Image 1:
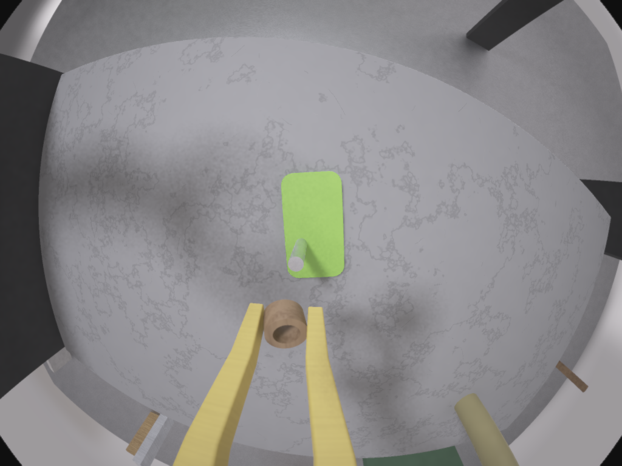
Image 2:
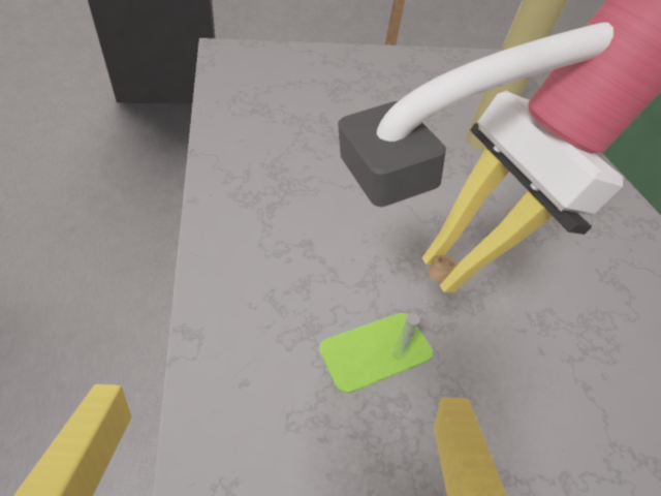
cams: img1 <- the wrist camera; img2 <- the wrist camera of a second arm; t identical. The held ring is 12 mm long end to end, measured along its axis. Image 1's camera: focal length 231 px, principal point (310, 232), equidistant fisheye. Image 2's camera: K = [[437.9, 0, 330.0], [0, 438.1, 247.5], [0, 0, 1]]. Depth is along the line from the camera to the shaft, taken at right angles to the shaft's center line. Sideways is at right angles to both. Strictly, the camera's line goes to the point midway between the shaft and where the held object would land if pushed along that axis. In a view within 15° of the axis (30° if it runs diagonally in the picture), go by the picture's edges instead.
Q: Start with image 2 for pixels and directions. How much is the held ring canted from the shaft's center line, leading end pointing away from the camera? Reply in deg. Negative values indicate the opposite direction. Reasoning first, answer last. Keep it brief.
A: If it were straight, the held ring would be seen about 43° from end-on
It's seen about 60° from end-on
Its rear end leans 60 - 43 = 17° away from the camera, so its leading end points toward the camera
Answer: -17
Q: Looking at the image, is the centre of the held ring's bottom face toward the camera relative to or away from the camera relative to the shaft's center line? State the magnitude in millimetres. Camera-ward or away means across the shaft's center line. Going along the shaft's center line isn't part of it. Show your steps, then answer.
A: Image 2: leading end at (440, 276), shaft at (413, 318)
Image 1: leading end at (283, 314), shaft at (295, 264)
Let g be the gap along the axis, d the offset away from image 2's camera, and s the offset to the right in image 2
s ≈ 5.2 mm
In image 2 it looks 33.6 mm out along the axis: 0.6 g + 0.8 d - 0.01 s = 33.6
In image 1 it looks 0.4 mm across the axis (right is positive): 0.84 d - 0.55 s = 0.4
Solving: g = 50.9 mm, d = 3.9 mm
Answer: 3.9 mm away
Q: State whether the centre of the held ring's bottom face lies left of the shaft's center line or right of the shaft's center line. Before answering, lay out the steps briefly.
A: Leading end at (440, 276), shaft at (413, 318)
Gap along the axis ≈ 50.8 mm
Pushed straight on, it lands at (421, 318)
Its miss has a component of 7.0 px right
Scale that way ≈ 1.35 px/mm
Offset = 7.0 / 1.35 = 5.2 mm
Answer: Right
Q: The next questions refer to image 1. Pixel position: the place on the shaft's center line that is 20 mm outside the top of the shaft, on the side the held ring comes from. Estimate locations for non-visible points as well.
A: (292, 275)
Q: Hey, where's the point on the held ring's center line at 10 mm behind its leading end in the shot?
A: (286, 330)
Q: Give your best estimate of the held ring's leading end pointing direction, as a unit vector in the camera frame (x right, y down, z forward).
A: [-0.20, -0.37, 0.91]
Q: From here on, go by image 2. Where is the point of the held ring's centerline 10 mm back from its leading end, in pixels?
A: (445, 264)
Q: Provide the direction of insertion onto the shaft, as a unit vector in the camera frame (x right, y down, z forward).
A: [-0.10, 0.67, 0.73]
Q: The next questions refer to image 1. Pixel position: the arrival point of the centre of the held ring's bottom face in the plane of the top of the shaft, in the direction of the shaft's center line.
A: (294, 273)
